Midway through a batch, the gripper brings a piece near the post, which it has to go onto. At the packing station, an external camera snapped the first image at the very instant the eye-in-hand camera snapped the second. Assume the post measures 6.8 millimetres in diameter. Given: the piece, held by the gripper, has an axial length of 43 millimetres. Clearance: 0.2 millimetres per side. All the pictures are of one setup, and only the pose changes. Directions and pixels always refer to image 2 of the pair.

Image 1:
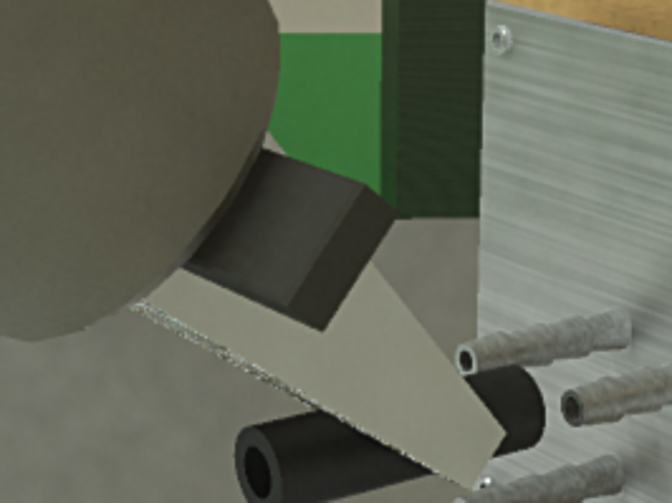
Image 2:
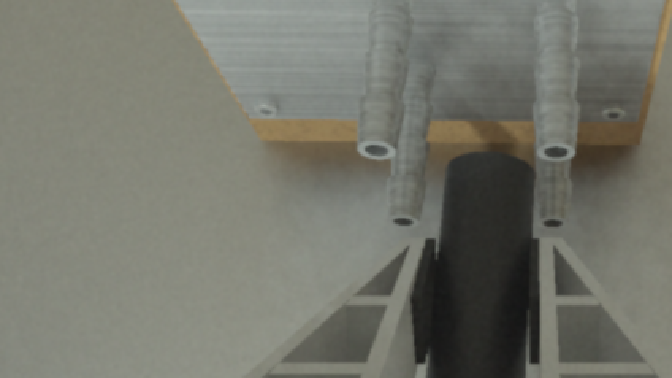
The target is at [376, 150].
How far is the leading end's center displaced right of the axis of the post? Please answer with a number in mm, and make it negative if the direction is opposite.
15.8

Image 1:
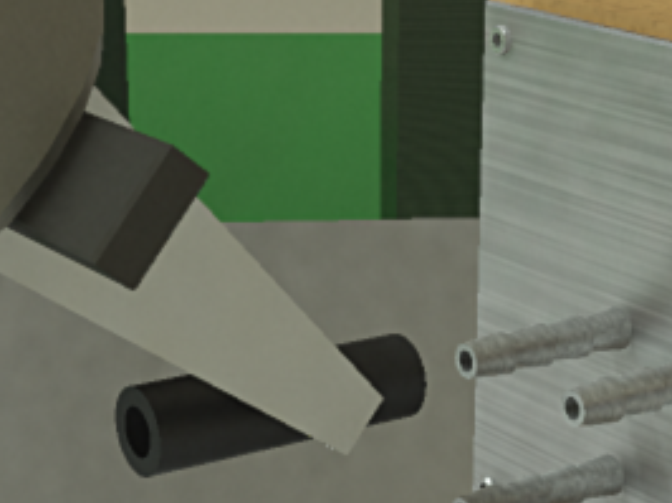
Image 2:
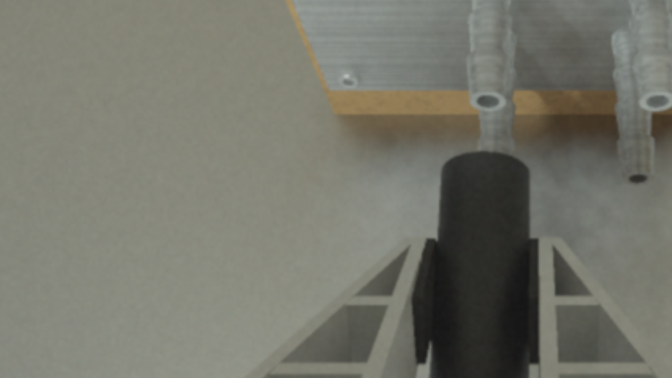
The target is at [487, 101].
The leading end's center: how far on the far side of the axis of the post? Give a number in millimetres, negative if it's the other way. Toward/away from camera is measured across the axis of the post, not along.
0.0
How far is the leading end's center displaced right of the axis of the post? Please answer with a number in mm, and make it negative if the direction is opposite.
0.0

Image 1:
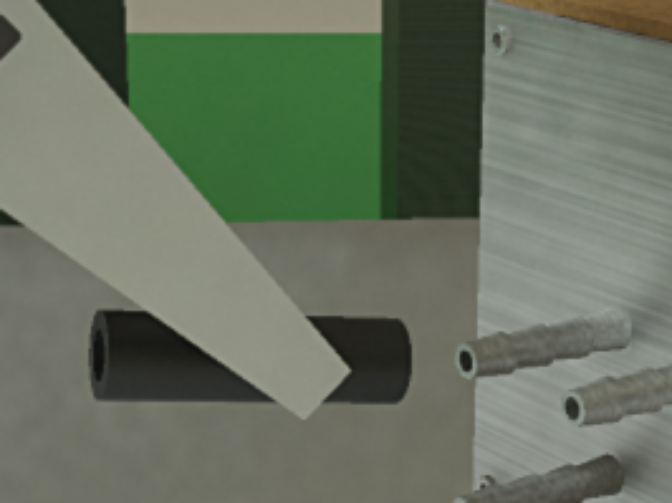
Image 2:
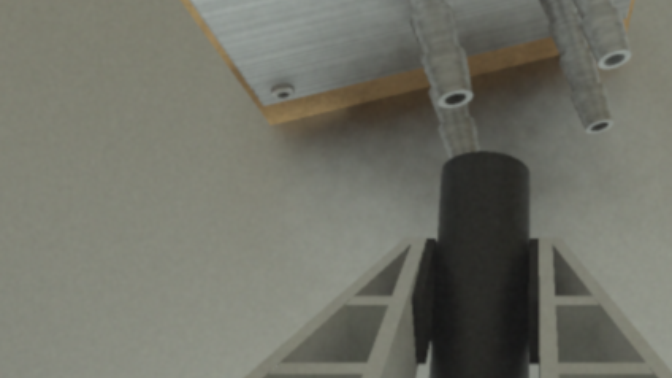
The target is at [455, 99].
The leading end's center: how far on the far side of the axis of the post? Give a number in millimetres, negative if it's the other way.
-2.7
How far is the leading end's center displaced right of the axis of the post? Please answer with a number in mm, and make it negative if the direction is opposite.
1.4

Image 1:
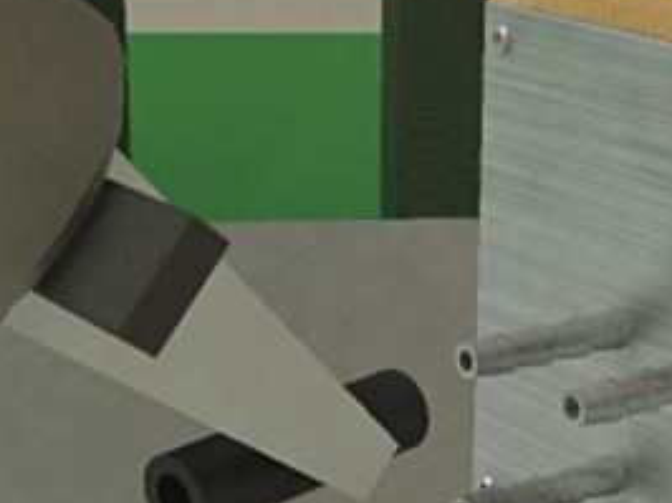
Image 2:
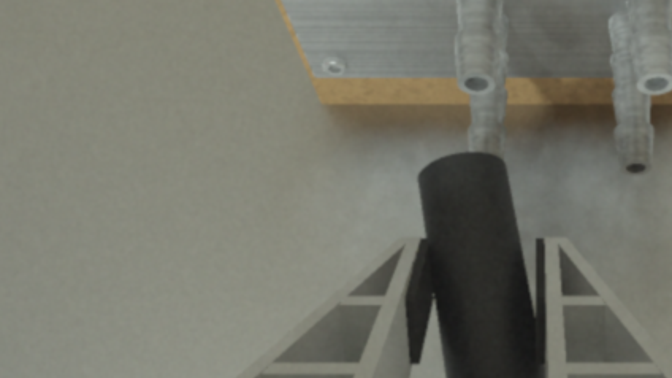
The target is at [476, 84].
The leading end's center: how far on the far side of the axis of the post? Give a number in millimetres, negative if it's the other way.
6.2
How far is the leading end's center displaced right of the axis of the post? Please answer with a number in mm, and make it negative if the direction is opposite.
-1.5
